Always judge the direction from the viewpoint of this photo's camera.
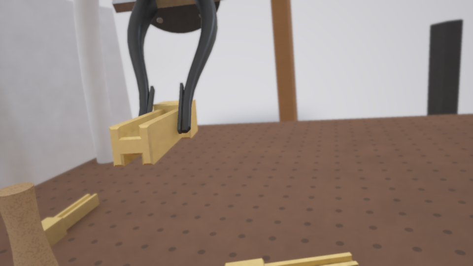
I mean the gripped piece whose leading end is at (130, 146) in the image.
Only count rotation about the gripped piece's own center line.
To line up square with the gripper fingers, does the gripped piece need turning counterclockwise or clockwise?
counterclockwise
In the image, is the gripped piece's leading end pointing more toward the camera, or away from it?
toward
